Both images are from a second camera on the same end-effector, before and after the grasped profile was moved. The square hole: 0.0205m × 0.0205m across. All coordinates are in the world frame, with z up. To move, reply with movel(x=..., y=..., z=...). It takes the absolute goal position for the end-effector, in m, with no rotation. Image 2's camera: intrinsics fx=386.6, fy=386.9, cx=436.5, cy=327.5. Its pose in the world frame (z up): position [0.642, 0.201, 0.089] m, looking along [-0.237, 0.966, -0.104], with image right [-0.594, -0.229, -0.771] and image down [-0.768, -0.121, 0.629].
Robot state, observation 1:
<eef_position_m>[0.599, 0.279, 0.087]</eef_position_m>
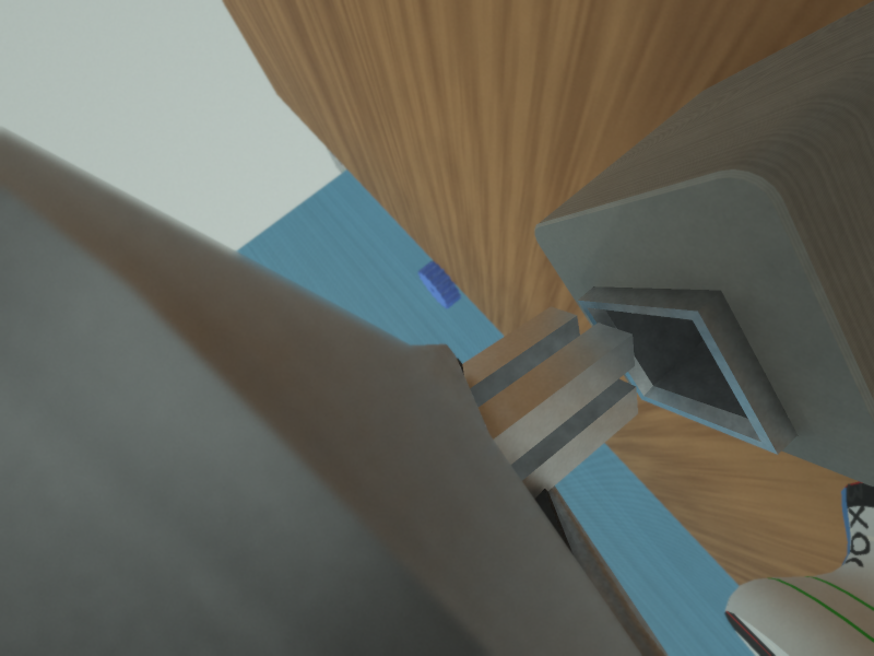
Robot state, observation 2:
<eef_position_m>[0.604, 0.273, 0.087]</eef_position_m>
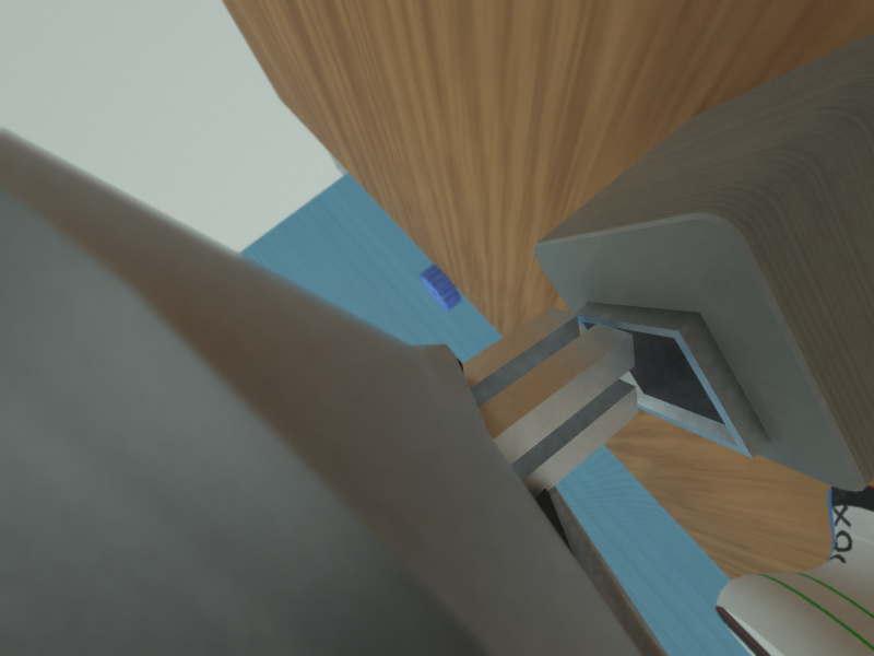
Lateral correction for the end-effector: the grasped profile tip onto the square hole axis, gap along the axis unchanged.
movel(x=0.599, y=0.263, z=0.087)
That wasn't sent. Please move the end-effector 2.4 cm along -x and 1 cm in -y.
movel(x=0.580, y=0.263, z=0.087)
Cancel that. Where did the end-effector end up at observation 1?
[0.599, 0.279, 0.087]
